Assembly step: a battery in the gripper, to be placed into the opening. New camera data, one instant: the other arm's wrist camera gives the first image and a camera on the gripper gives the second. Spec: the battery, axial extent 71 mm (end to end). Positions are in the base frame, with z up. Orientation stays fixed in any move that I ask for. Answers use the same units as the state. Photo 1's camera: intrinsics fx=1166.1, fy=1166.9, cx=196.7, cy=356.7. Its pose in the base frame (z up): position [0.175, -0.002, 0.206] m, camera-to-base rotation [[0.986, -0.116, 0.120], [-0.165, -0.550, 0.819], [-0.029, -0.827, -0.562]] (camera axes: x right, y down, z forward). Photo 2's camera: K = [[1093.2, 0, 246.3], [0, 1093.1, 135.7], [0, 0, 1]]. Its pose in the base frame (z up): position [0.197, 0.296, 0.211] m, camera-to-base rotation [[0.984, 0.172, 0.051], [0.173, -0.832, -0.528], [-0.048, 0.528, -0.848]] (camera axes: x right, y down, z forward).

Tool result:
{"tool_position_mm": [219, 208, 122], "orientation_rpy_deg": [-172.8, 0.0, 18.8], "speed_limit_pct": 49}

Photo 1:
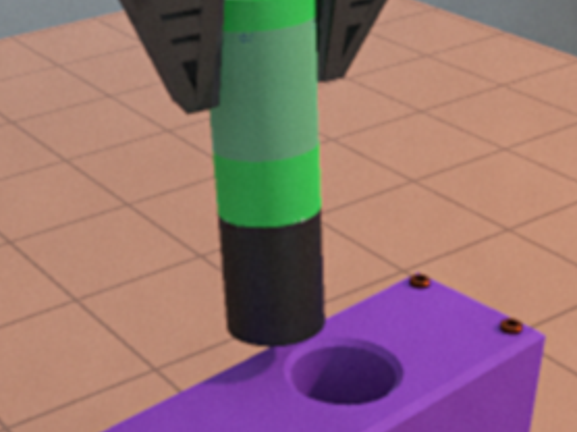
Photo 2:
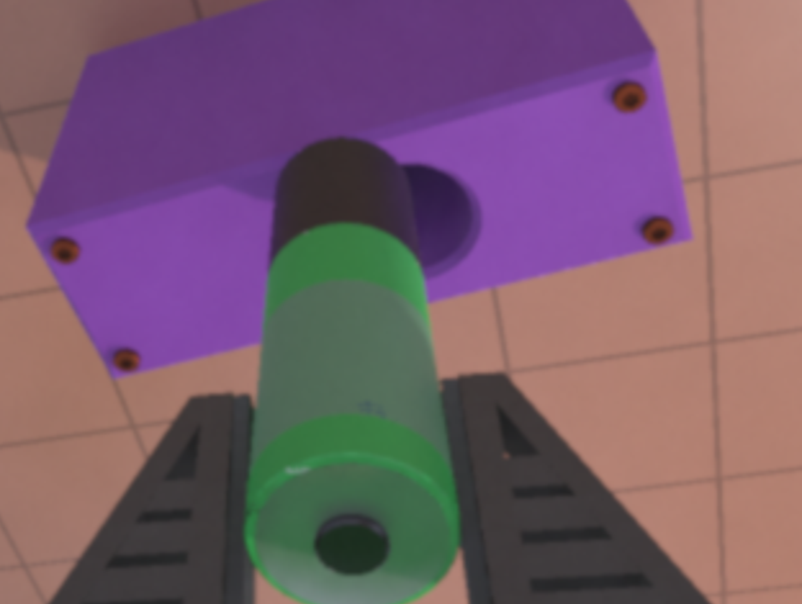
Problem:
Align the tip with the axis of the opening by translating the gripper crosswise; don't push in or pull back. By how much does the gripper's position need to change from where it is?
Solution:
[13, -8, 0]
